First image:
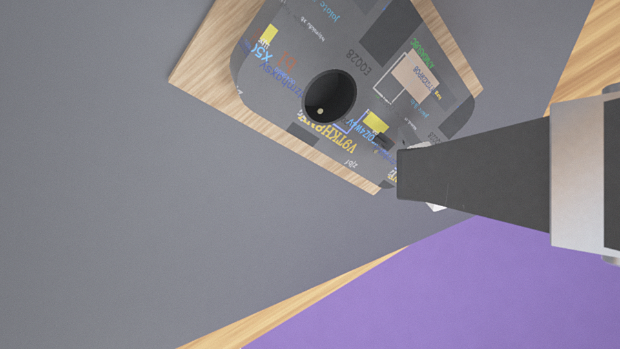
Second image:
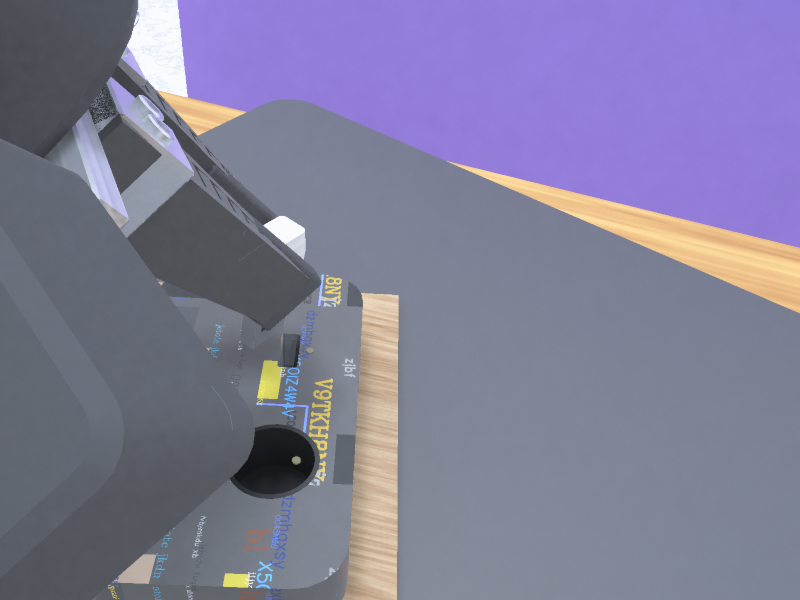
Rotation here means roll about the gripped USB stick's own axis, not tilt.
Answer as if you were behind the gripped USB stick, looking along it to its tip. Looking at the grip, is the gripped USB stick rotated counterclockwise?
Yes

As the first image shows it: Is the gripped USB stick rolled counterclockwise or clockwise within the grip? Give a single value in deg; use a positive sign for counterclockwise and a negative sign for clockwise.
+31

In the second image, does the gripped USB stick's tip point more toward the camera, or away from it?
Away

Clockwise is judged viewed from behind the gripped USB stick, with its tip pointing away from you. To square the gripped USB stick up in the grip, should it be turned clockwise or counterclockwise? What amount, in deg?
31° clockwise
